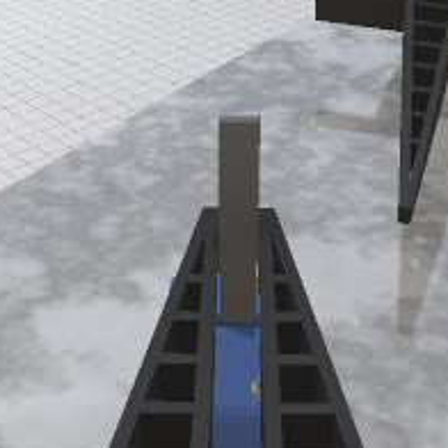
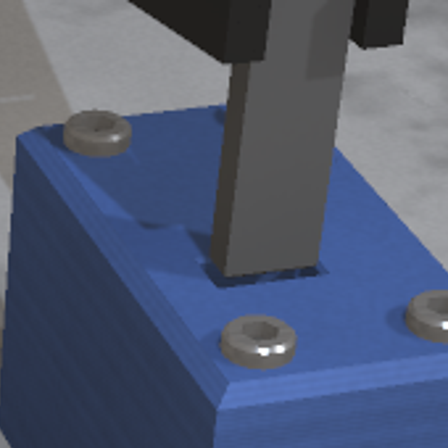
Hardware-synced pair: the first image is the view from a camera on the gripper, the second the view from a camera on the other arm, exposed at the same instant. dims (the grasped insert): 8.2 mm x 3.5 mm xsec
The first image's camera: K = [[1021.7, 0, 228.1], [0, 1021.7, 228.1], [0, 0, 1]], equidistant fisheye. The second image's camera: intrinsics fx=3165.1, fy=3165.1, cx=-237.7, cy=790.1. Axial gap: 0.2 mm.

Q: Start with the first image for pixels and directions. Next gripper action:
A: It's lined up and straight, so push it straight in.
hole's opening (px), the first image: (237, 319)
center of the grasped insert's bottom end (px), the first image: (237, 318)
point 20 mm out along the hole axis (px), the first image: (238, 243)
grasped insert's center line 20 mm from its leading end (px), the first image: (238, 242)
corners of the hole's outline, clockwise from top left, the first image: (217, 313), (258, 314), (258, 326), (216, 325)
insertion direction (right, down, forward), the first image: [0.00, 0.85, 0.53]
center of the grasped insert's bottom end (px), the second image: (262, 265)
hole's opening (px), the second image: (261, 266)
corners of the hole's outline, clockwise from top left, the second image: (199, 259), (302, 246), (323, 272), (219, 286)
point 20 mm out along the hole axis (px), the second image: (289, 42)
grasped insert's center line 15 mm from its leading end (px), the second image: (283, 99)
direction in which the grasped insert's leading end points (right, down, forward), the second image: [-0.02, 0.78, 0.62]
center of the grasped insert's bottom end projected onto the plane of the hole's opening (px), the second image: (262, 267)
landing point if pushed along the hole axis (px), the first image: (237, 319)

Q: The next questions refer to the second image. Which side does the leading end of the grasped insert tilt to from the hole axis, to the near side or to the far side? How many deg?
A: 0 deg
